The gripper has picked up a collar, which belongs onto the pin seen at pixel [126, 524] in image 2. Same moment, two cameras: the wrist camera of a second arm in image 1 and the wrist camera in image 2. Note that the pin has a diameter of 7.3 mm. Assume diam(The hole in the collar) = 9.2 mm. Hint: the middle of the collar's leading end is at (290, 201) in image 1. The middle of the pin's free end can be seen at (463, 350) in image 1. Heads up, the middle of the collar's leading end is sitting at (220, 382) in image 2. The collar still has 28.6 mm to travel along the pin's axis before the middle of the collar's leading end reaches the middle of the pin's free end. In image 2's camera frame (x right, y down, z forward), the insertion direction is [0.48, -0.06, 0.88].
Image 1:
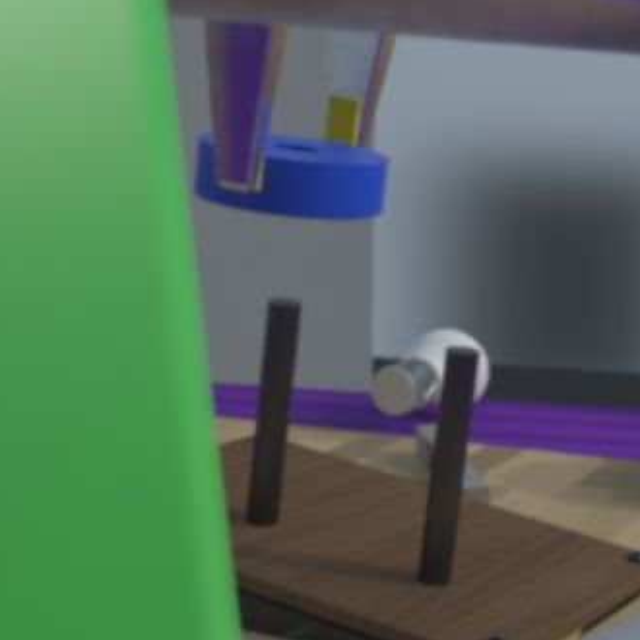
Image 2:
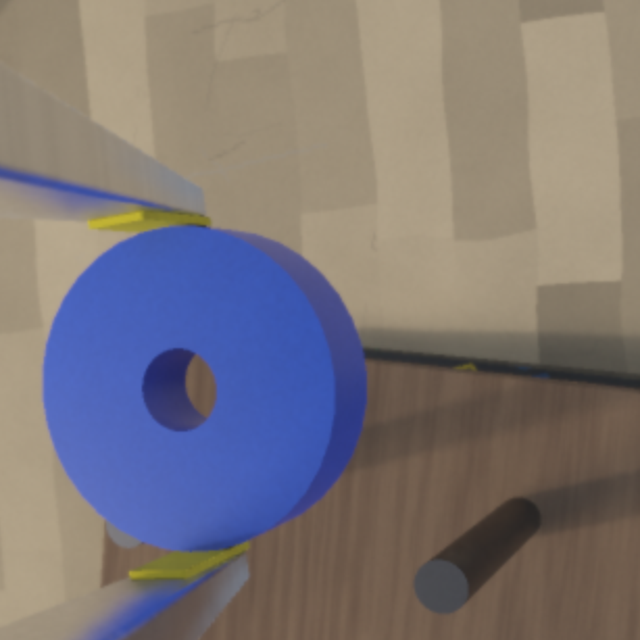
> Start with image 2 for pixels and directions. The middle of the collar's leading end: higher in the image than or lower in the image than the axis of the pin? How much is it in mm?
Higher, 14.5 mm
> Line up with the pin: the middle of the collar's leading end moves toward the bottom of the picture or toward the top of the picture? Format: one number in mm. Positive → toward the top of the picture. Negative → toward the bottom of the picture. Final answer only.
-14.5
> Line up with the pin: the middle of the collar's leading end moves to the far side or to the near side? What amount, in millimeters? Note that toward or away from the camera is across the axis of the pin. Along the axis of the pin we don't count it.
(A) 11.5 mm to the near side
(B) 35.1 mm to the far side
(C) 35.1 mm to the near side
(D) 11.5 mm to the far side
B
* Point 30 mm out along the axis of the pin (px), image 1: (480, 213)
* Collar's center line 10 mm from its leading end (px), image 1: (295, 152)
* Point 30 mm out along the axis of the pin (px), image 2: (13, 565)
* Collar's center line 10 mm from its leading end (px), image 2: (182, 389)
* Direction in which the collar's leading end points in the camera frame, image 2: [0.48, -0.06, 0.88]
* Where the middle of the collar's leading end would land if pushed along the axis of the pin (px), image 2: (306, 367)
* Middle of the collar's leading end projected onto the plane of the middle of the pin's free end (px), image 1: (275, 340)
